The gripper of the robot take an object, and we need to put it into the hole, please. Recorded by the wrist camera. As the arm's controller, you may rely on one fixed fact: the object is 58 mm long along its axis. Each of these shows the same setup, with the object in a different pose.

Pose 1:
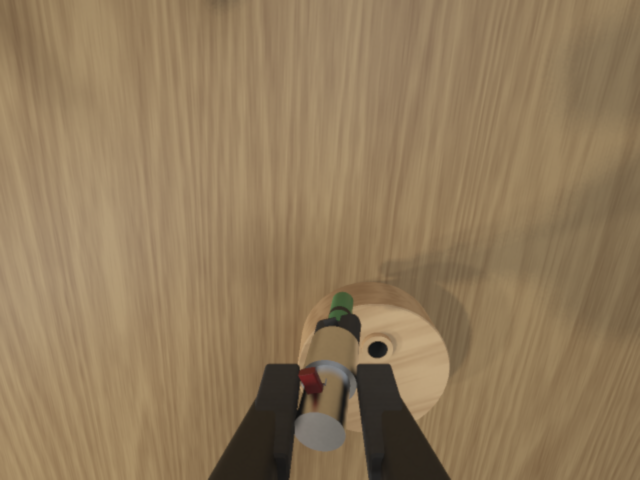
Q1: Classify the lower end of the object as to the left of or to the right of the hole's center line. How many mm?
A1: 10.4 mm left

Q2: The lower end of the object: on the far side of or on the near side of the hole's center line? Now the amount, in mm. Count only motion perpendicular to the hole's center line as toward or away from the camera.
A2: 28.5 mm to the near side

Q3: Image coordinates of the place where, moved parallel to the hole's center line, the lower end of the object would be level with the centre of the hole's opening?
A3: (342, 297)

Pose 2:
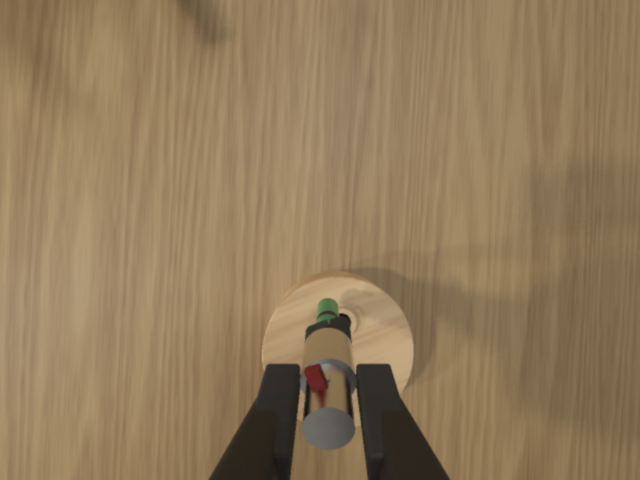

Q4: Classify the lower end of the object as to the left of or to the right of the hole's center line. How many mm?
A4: 3.2 mm left

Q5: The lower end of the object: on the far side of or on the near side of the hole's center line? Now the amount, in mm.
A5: 11.9 mm to the near side

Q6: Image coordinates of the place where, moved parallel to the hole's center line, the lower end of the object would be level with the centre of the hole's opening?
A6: (326, 301)

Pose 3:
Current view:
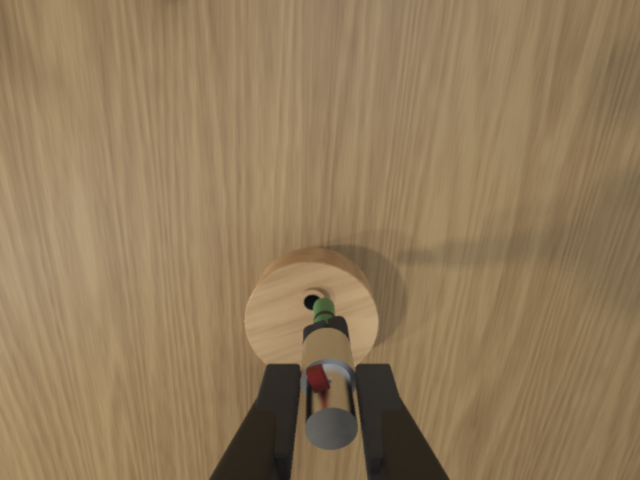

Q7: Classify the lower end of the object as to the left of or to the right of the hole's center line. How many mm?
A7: 5.4 mm right

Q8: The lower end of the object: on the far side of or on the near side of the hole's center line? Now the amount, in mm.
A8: 11.5 mm to the near side

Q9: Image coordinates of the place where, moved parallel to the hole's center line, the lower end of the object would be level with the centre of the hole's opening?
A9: (324, 282)

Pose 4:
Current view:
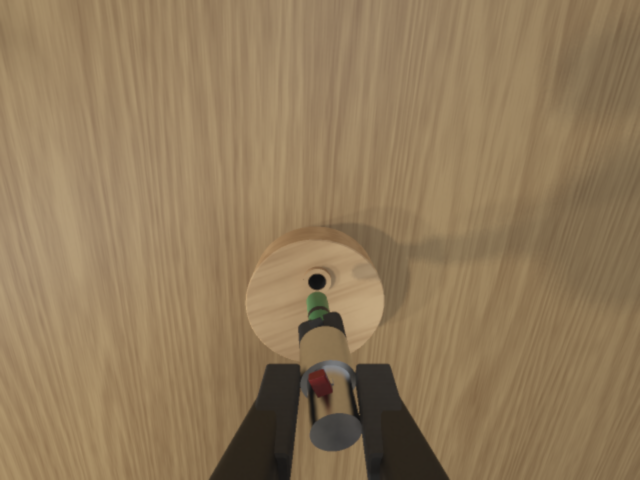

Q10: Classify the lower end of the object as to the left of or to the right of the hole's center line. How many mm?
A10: 0.5 mm left

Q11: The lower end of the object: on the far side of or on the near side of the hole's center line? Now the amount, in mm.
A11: 2.5 mm to the near side

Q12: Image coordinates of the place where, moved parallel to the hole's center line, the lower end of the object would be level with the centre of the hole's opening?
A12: (316, 277)

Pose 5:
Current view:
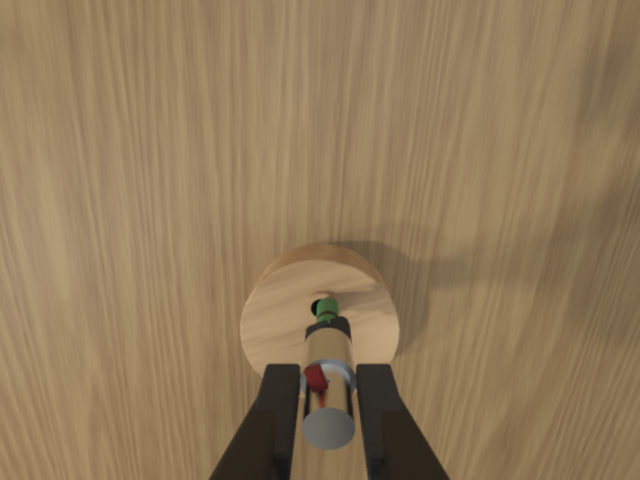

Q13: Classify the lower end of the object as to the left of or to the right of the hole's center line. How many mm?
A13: 2.7 mm right

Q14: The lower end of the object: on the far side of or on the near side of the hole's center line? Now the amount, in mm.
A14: 1.5 mm to the near side

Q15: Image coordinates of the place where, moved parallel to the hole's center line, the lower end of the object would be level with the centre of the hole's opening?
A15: (327, 305)

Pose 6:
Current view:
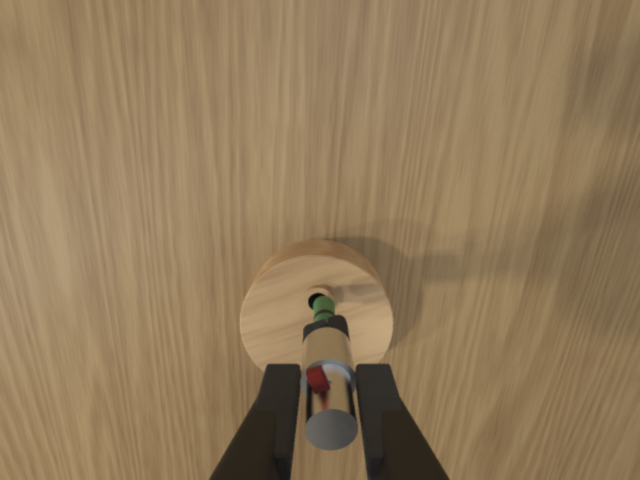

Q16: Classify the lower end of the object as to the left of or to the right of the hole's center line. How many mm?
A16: 2.5 mm right

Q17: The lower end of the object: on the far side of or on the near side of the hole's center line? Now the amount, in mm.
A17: 2.0 mm to the near side

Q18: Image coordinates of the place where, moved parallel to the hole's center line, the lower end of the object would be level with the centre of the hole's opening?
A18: (323, 298)

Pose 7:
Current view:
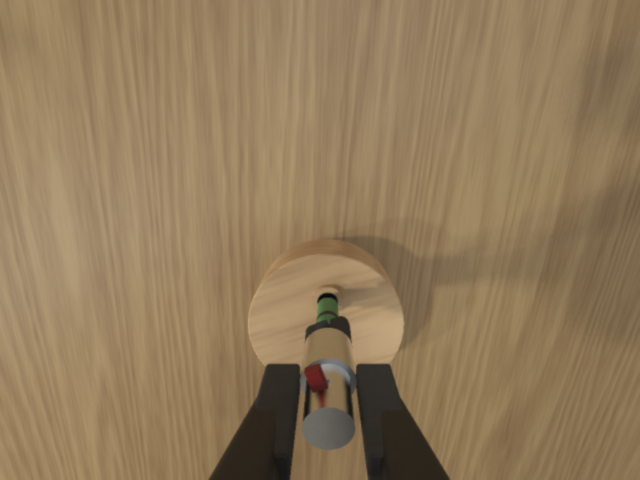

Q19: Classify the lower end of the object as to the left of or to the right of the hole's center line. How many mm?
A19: 0.0 mm

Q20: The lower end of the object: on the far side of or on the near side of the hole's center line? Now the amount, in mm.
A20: 0.0 mm

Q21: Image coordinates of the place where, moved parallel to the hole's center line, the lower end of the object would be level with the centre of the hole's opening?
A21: (327, 301)
